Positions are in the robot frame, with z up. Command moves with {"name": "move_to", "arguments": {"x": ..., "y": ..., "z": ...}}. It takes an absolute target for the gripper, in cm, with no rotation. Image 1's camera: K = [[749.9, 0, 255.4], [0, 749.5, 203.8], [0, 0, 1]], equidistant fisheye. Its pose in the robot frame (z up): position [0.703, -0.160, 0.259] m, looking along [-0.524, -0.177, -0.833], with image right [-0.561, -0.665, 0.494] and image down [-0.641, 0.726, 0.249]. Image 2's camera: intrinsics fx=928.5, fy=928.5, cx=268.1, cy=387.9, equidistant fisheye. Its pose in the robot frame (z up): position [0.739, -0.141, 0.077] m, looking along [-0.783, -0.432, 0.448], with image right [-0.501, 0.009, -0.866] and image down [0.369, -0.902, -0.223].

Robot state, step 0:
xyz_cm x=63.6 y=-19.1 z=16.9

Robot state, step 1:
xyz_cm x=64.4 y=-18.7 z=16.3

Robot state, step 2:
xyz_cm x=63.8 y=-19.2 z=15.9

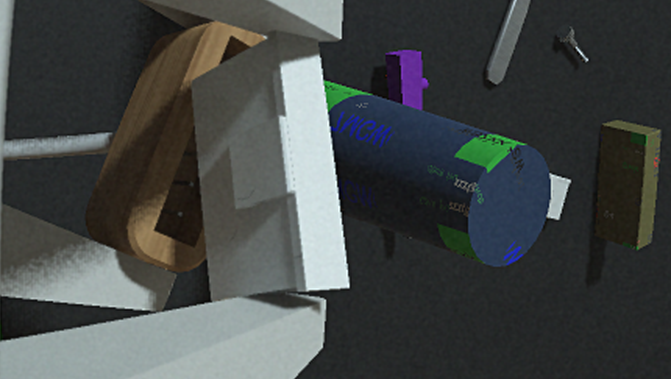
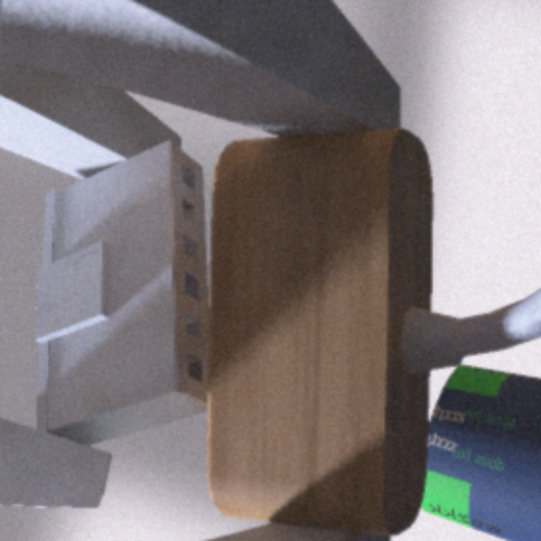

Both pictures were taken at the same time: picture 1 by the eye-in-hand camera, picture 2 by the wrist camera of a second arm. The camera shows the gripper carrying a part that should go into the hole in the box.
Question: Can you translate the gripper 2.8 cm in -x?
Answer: {"name": "move_to", "arguments": {"x": 61.0, "y": -19.2, "z": 15.9}}

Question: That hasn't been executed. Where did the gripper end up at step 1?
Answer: x=64.4 y=-18.7 z=16.3
